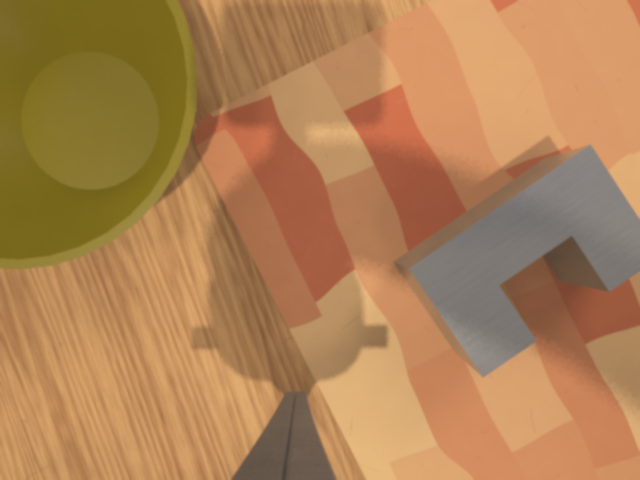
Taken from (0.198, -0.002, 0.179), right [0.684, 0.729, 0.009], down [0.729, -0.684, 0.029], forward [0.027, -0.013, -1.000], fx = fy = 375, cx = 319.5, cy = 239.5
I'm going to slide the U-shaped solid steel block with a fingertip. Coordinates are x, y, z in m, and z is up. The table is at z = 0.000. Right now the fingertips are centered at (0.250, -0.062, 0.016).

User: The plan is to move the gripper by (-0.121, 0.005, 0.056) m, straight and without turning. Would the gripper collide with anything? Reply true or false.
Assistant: false
